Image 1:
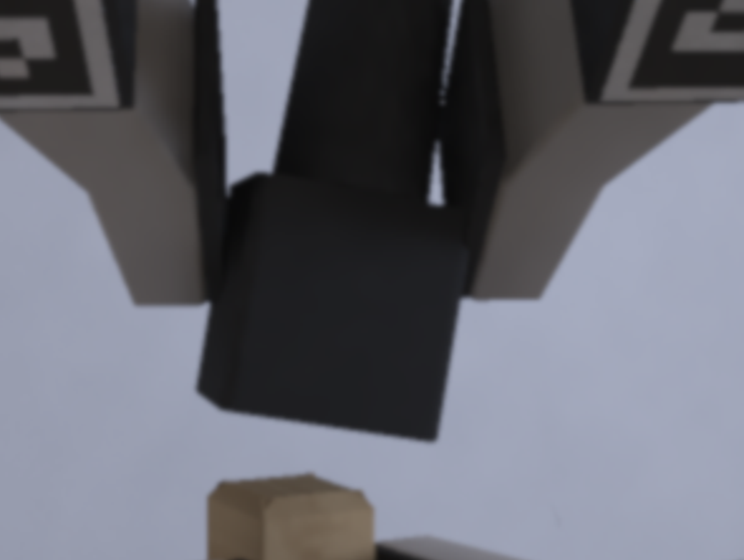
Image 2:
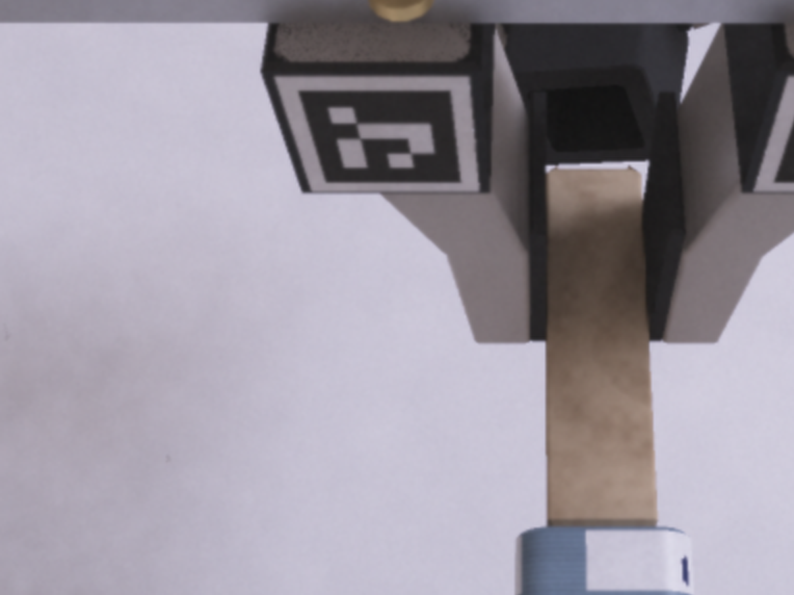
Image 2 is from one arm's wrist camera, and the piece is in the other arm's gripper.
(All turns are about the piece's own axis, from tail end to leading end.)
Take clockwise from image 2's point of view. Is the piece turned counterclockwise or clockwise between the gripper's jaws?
clockwise
